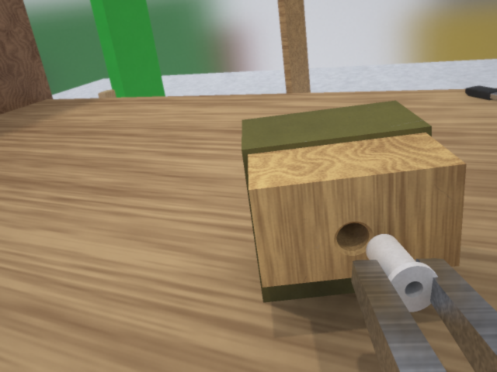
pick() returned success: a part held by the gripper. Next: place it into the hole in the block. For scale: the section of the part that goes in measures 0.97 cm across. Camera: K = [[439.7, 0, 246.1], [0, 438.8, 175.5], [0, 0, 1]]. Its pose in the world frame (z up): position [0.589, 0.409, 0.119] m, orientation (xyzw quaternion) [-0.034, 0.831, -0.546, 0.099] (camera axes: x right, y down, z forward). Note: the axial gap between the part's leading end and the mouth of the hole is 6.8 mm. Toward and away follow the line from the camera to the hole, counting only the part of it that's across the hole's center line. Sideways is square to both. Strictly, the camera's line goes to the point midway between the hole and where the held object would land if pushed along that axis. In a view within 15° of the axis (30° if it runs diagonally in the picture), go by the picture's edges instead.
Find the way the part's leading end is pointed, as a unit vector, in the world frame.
[0.25, -0.97, -0.07]

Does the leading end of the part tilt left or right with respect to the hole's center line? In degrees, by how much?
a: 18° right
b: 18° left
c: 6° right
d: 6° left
d

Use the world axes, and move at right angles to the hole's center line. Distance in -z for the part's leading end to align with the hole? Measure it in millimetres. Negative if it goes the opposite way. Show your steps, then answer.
Move right ≈ -6.3 mm, along [-0.92, -0.16, 0.35]
Move away from the camera ≈ -2.6 mm, along [-0.34, -0.06, -0.94]
z: -6.3 × 0.35 + -2.6 × -0.94 = 0.2 mm
Answer: -0.2

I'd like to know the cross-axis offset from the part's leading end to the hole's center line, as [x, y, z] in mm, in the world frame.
[6.7, 1.2, 0.2]
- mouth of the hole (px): [353, 238]
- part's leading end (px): [382, 249]
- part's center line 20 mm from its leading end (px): [411, 286]
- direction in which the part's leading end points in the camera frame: [-0.07, -0.31, 0.95]
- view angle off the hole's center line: 34°
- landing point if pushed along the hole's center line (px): [375, 237]
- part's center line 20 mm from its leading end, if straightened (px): [405, 292]
